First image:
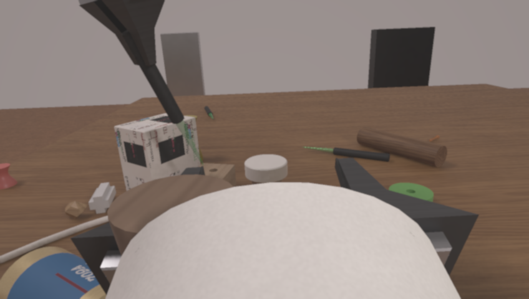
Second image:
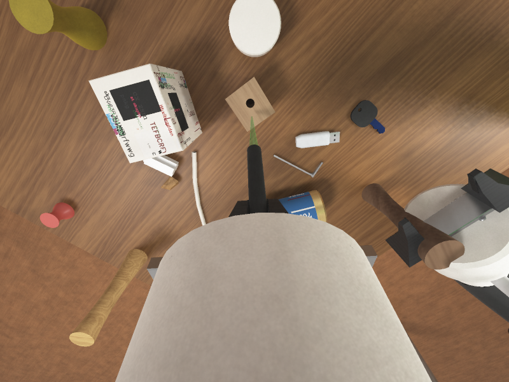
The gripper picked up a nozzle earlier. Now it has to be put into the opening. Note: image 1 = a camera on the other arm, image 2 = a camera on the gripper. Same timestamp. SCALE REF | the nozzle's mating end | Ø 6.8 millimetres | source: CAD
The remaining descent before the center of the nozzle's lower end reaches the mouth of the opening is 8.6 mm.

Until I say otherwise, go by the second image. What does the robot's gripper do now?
Tilt the nozzle's rear end 23.2 deg toward the top of the picture, pivoting on its tip. Move the nozzle 1.2 mm left and 10.4 mm toward the top of the picture. Then slide it straight in.
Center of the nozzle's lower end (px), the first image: [203, 164]
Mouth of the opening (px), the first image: [213, 170]
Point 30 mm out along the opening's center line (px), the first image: [210, 137]
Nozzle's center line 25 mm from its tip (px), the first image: [190, 141]
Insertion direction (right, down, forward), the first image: [0.04, 0.95, 0.32]
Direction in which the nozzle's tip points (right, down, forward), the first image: [0.31, 0.76, 0.57]
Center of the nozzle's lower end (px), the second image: [251, 116]
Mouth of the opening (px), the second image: [250, 103]
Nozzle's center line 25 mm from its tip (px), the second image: [252, 133]
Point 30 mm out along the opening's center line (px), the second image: [250, 105]
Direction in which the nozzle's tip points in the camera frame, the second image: [-0.04, -0.75, 0.66]
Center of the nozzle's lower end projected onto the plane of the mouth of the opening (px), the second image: [251, 115]
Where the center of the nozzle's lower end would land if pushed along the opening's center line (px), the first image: [204, 174]
